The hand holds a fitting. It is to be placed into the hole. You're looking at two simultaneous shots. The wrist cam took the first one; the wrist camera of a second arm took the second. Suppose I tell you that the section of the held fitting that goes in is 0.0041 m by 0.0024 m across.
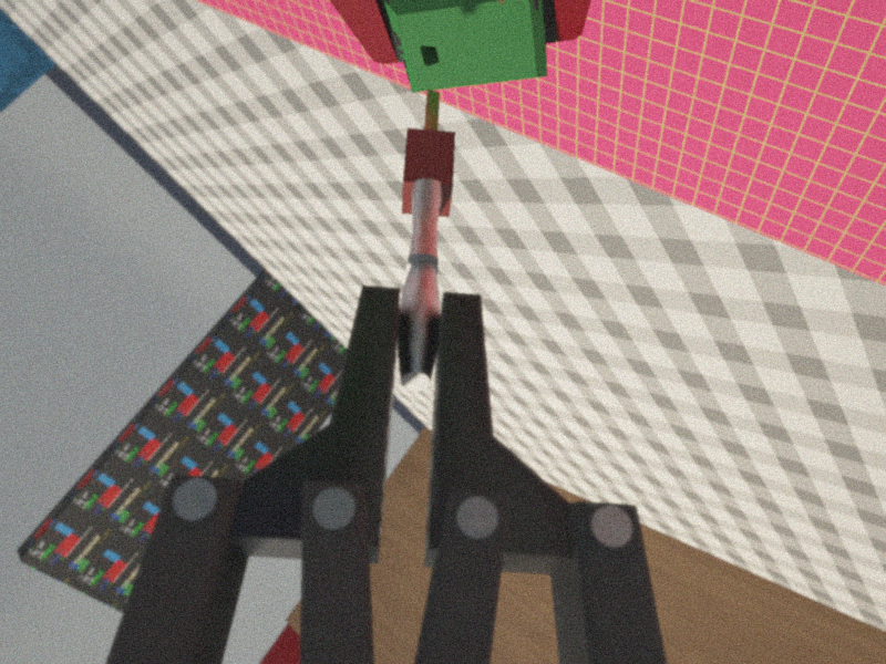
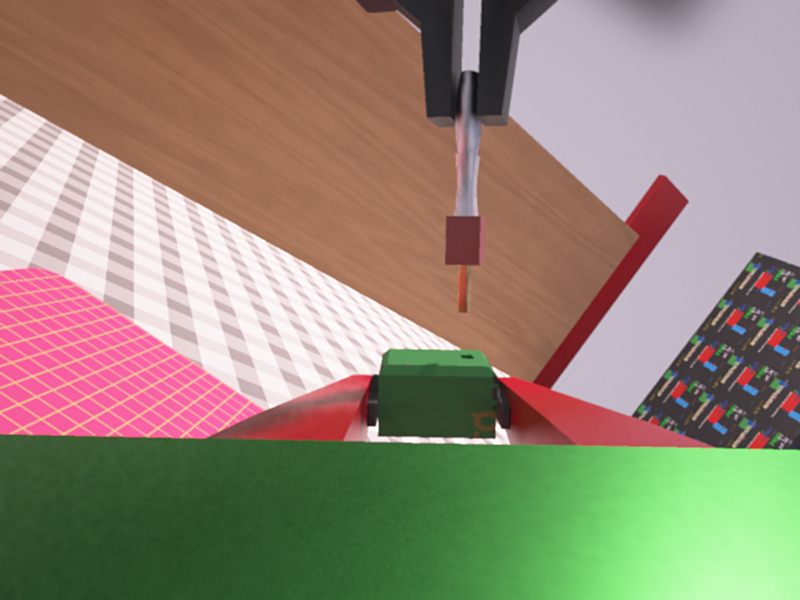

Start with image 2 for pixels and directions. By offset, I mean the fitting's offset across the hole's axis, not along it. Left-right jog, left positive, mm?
-1.1 mm

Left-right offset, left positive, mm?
1.1 mm

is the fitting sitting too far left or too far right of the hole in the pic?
too far left
